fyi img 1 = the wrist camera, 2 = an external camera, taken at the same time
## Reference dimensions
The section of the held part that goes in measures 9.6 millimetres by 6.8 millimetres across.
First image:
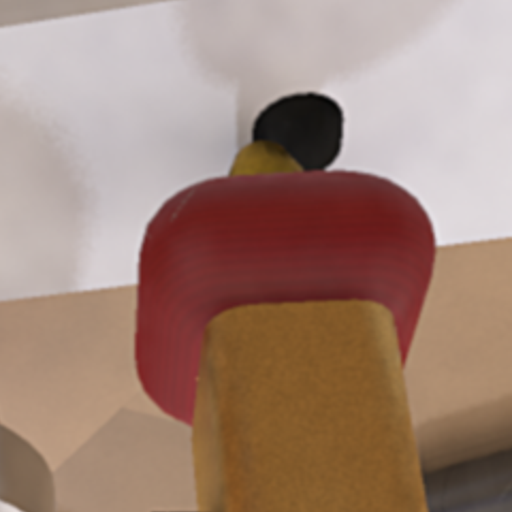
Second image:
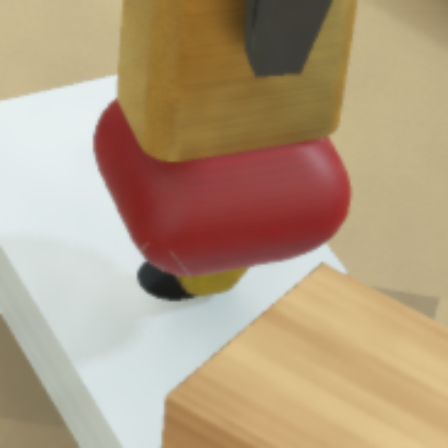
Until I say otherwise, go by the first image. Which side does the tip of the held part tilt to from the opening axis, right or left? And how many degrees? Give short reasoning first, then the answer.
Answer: Tip at x=258, y=166
30 mm back along its center line: x=297, y=469
If it were straight, that would be at x=304, y=468
The difference has a component of 8.1 px left
At about 14.04 px/mm, that's 8.1 / 14.04 = 0.6 mm
Its tail end leans asin(0.6 / 30) = 1° that way, so its tip points right
So: right, 1°
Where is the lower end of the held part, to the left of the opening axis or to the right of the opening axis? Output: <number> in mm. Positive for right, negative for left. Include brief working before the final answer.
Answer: Tip at x=258, y=166, opening at x=297, y=138
Gap along the axis ≈ 1.4 mm
Pushed straight in, it lands at x=256, y=153
Its miss has a component of 42.7 px left
Scale that way ≈ 12.44 px/mm
Offset = 42.7 / 12.44 = 3.4 mm
So: -3.4
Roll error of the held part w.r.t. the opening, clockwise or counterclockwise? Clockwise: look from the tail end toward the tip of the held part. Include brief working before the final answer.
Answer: Across its tip, its midline runs from x=233, y=167 to x=283, y=164
Matched to the opening, that would run from x=233, y=169 to x=284, y=162
So it's rolled about 6° clockwise
So: clockwise
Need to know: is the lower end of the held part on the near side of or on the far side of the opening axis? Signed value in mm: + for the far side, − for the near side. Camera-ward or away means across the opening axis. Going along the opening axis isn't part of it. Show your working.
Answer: The first image: tip at x=258, y=166, opening at x=297, y=138
The second image: tip at x=208, y=281, opening at x=184, y=274
Let g be the gap along the axis, d the offset away from the first image's camera, and s the offset to the right in the first image
s ≈ -3.4 mm
In the first image it looks 1.5 mm out along the axis: 0.73 g + 0.69 d + 0.01 s = 1.5
In the second image it looks 2.5 mm across the axis (right is positive): 0.83 d - 0.56 s = 2.5
Solving: g = 1.4 mm, d = 0.7 mm
So: 0.7
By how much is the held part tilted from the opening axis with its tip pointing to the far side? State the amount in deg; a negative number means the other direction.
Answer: 0
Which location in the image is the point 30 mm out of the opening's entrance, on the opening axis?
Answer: x=349, y=439
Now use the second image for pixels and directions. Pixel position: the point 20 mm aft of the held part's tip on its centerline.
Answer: x=225, y=127
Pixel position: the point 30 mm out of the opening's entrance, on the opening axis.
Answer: x=204, y=35
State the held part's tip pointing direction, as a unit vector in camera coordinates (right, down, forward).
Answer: [-0.04, 0.66, 0.75]
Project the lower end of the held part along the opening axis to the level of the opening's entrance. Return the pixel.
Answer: x=207, y=291
